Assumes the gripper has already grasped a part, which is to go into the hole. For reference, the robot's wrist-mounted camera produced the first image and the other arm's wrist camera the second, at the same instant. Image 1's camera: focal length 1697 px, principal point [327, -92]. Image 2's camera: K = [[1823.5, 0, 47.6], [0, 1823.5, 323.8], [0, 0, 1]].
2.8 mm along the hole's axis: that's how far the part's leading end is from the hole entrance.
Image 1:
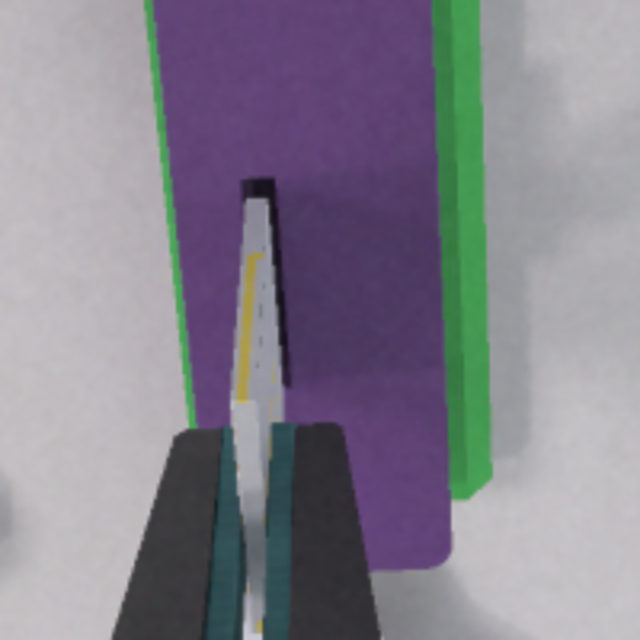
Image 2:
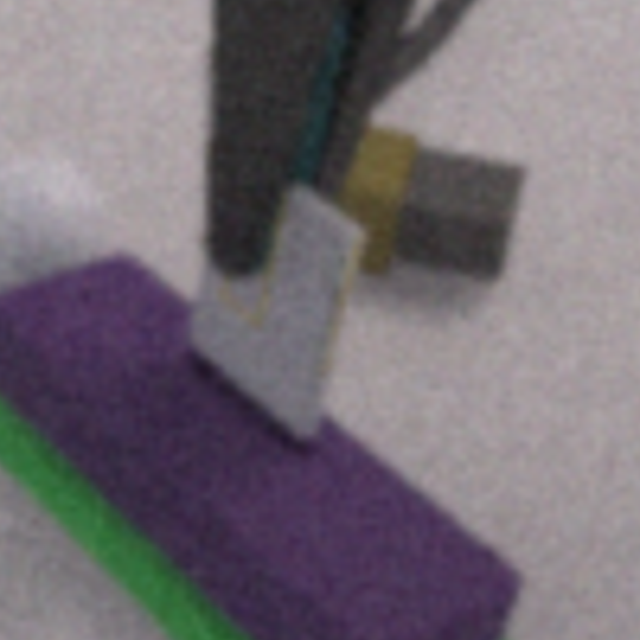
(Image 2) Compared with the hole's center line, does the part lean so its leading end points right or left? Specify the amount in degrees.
0°
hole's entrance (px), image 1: [267, 287]
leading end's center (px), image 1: [265, 301]
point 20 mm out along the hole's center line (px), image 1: [261, 412]
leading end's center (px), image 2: [249, 386]
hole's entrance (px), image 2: [245, 401]
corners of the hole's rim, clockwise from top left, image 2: [177, 355], [195, 349], [316, 450], [297, 458]
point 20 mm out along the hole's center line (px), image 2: [270, 281]
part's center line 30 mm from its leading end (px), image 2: [290, 198]
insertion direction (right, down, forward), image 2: [-0.10, 0.81, 0.58]
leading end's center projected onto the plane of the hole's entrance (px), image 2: [246, 402]
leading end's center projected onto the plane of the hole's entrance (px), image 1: [266, 285]
